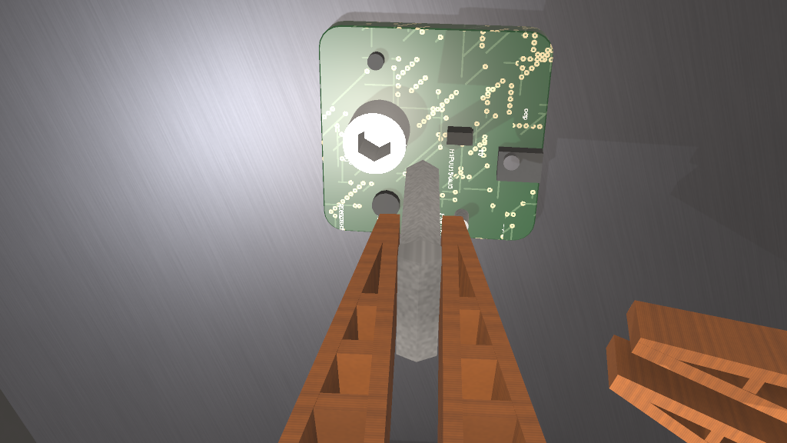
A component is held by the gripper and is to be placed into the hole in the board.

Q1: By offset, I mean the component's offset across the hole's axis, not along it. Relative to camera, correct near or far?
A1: Near

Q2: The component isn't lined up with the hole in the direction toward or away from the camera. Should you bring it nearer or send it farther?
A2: Nearer

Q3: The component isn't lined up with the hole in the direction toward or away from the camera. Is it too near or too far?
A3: Too far

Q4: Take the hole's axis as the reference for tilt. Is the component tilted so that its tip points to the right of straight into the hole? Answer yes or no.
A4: no

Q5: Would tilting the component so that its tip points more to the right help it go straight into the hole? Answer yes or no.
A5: yes

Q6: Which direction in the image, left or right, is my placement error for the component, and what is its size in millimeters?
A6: Right, 12.9 mm
